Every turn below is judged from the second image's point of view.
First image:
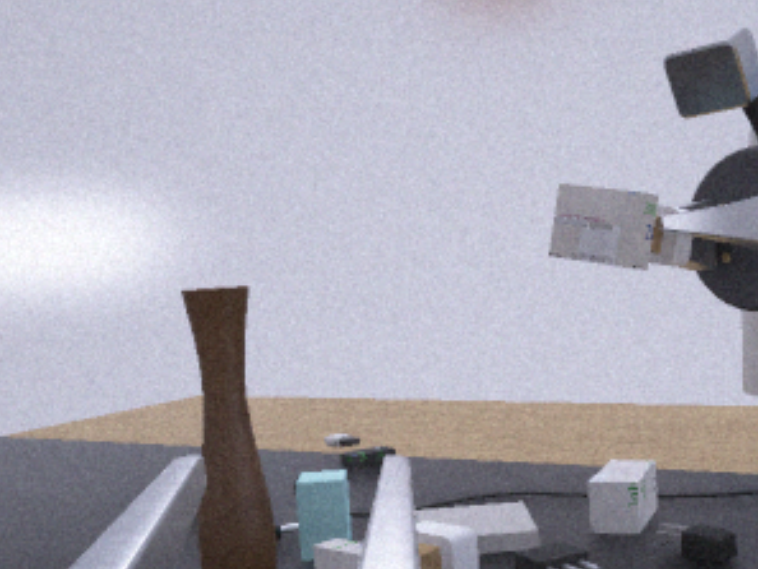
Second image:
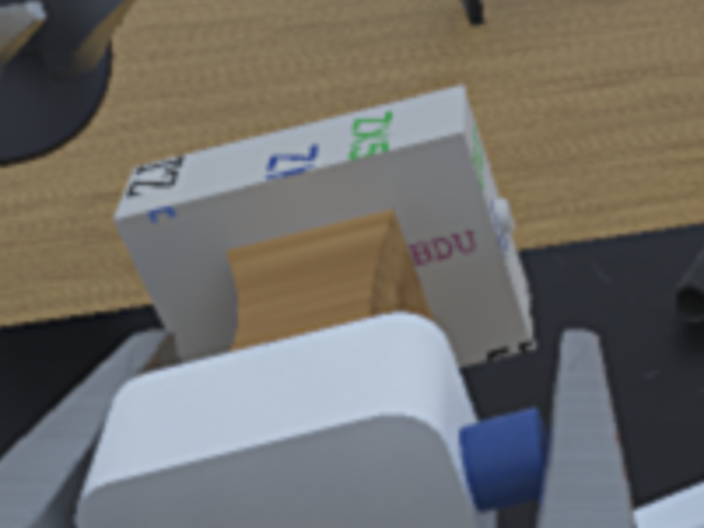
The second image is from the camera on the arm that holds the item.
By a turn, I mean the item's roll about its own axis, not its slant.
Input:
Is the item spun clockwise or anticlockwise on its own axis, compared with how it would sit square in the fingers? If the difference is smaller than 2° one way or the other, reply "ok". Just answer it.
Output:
anticlockwise
